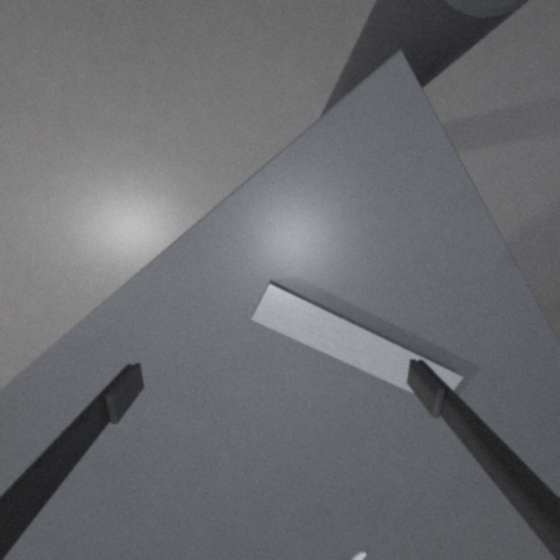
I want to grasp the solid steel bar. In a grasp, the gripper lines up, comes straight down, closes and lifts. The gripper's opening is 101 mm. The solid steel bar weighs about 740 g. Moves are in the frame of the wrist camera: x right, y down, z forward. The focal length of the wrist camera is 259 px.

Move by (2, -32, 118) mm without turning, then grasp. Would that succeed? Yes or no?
No
